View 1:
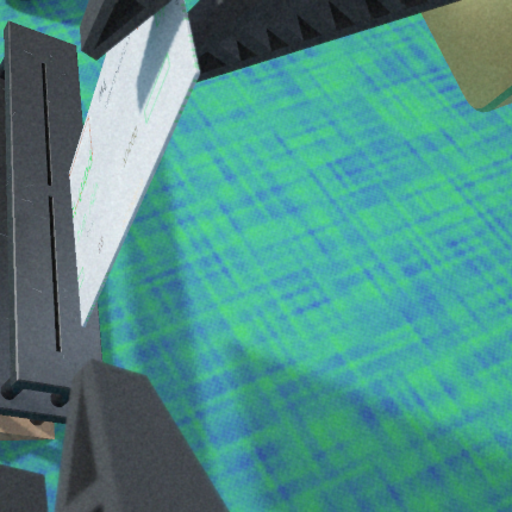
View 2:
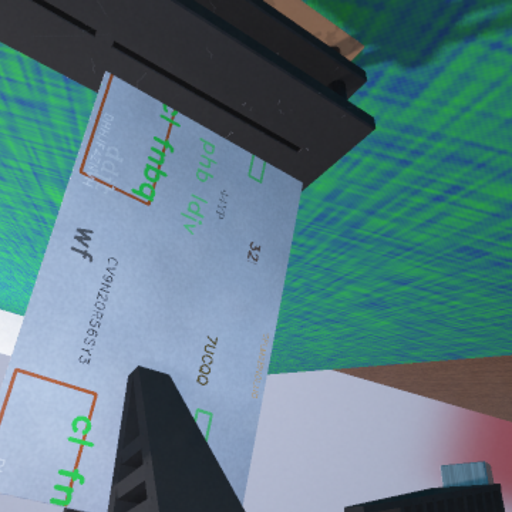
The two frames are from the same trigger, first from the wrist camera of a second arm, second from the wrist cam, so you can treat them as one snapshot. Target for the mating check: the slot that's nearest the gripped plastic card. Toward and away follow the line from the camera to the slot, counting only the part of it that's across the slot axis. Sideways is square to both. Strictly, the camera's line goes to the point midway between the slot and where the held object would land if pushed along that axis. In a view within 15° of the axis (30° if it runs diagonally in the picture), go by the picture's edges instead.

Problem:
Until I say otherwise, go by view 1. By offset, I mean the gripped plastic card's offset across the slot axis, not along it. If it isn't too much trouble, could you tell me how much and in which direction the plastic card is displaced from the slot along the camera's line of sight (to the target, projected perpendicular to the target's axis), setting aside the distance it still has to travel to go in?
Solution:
1.1 mm away from the camera
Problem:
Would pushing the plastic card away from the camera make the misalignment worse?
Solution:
Yes
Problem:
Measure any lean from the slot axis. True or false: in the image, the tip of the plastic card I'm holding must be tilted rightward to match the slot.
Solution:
False
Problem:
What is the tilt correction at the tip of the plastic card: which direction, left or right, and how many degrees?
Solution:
Left, 13°
